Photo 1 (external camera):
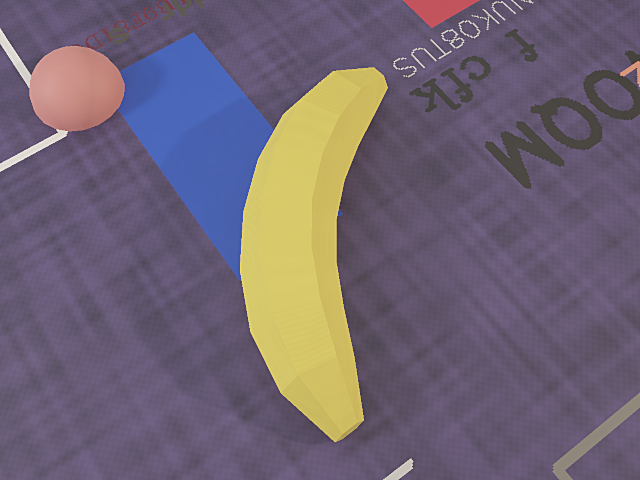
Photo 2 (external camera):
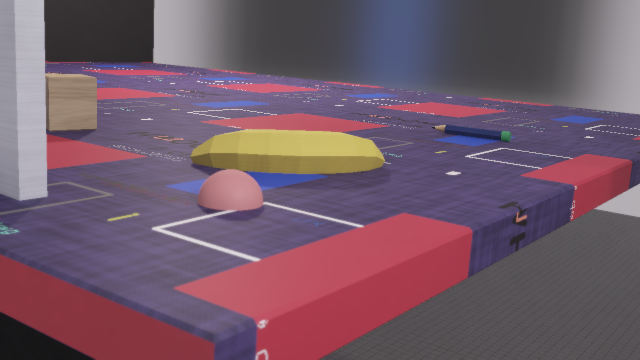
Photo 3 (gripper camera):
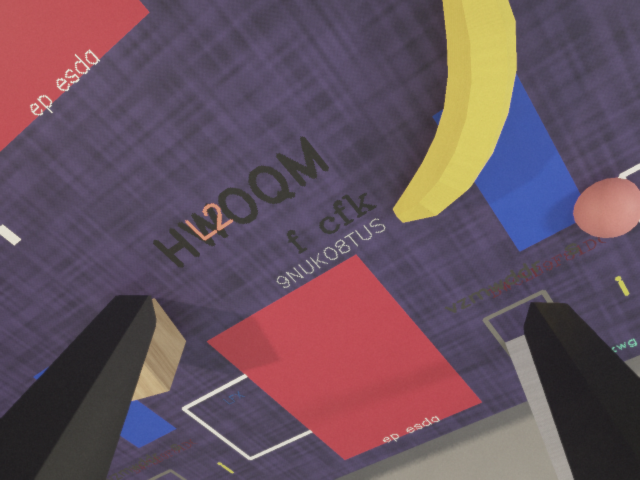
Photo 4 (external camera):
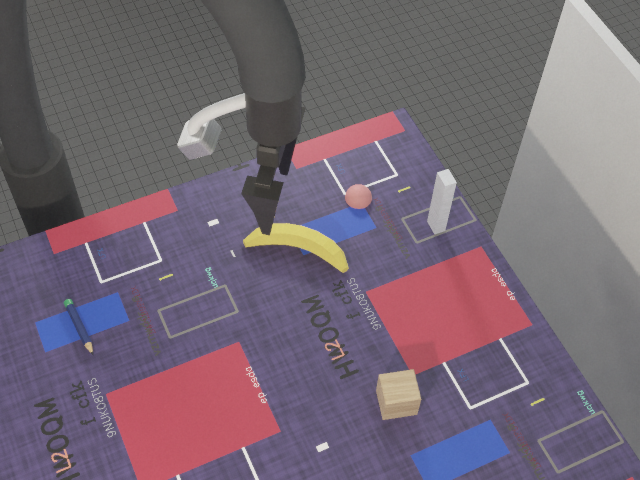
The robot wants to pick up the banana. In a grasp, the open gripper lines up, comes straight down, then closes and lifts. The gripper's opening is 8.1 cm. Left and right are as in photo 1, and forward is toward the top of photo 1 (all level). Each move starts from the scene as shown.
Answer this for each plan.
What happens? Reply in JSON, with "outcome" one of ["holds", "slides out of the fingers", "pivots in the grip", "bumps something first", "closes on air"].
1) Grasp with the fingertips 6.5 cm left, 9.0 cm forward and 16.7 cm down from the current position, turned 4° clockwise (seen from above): {"outcome": "closes on air"}
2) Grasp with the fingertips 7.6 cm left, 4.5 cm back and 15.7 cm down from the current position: {"outcome": "closes on air"}
